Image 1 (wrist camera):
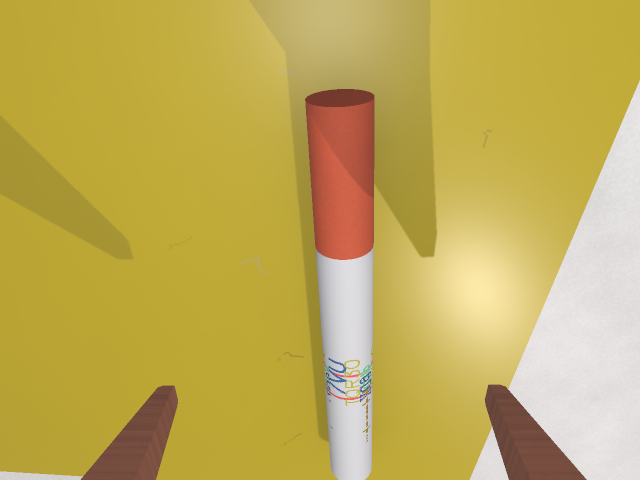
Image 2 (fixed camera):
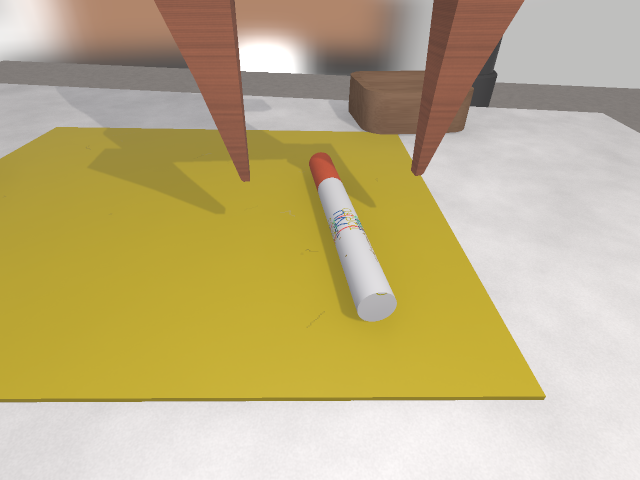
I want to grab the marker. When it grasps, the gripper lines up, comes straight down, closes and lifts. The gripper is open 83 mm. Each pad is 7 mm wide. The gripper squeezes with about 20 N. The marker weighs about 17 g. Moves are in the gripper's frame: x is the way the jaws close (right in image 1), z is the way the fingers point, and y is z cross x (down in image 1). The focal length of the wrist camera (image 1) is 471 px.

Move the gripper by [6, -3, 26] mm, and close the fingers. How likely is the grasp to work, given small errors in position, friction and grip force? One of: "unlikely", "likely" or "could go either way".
likely
